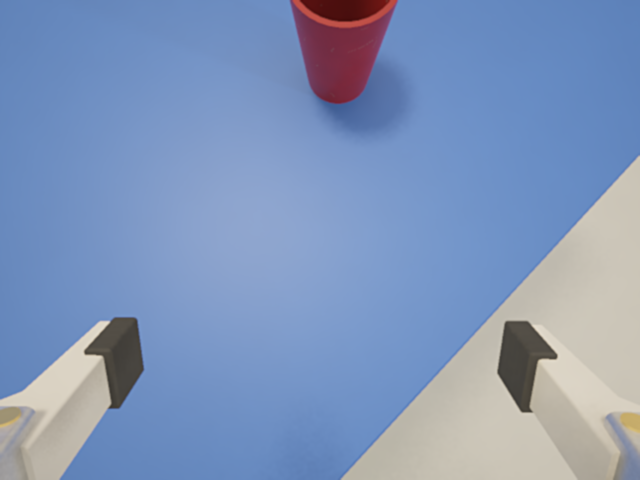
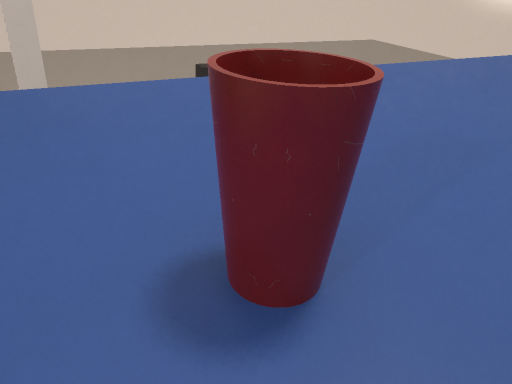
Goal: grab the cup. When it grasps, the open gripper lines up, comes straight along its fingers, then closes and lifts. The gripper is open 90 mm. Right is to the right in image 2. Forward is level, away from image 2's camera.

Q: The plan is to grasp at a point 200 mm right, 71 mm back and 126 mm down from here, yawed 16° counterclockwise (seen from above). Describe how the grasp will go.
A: It's held firmly, and lifts cleanly.
